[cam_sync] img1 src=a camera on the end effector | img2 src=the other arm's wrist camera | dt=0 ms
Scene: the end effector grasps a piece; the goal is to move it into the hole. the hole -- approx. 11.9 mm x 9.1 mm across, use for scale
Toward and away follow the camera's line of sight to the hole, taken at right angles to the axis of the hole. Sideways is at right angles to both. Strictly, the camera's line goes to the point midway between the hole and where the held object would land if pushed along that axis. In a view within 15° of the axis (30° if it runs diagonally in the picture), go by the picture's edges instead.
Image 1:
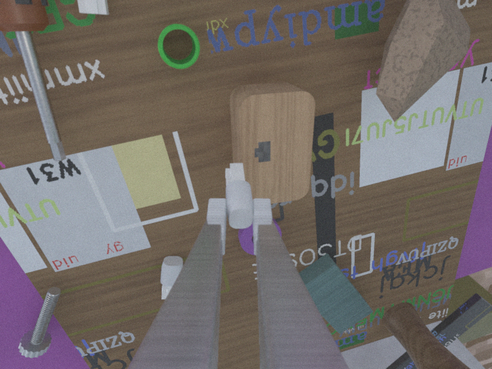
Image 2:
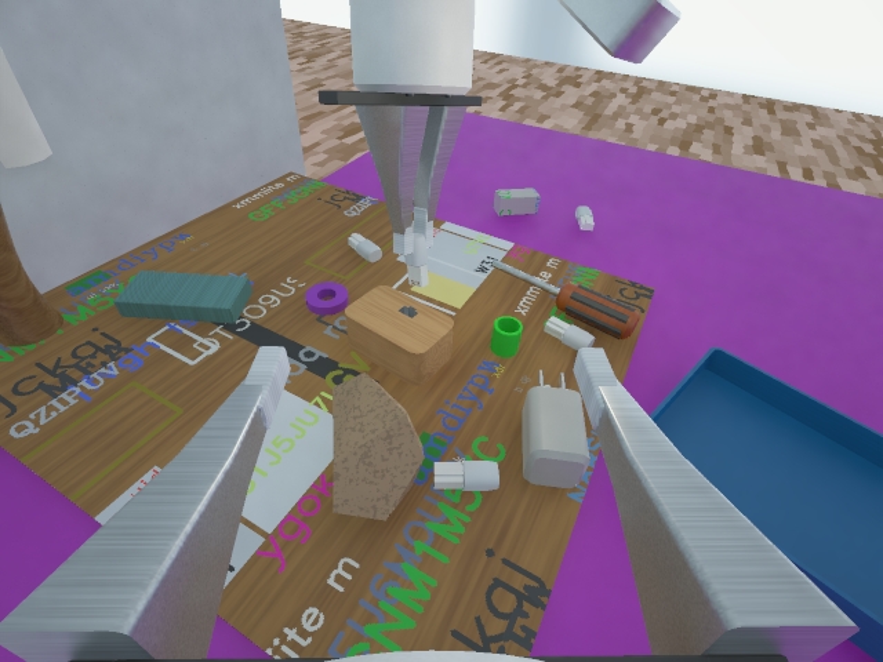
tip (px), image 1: [236, 171]
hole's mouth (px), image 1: [264, 151]
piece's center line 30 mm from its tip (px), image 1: [240, 213]
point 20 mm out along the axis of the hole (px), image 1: [275, 166]
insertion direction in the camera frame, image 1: [-0.21, -0.45, 0.87]
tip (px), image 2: [419, 284]
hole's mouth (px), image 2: [408, 312]
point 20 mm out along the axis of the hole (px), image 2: [408, 287]
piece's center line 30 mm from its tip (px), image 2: [414, 240]
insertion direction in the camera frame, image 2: [-0.05, 0.74, 0.67]
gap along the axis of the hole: 9.3 mm
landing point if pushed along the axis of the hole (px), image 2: [418, 295]
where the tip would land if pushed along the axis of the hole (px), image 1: [232, 164]

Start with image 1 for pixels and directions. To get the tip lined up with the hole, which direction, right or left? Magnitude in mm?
right, 18.6 mm

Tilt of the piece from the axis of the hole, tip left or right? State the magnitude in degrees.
right, 13 degrees

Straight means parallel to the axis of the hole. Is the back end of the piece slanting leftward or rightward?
It slants leftward.

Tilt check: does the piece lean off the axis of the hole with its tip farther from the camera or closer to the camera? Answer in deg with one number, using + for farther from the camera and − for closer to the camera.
-10

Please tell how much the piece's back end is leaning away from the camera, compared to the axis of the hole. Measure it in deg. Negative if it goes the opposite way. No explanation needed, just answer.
10

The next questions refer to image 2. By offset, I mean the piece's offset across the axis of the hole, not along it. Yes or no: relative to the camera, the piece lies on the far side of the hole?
Yes
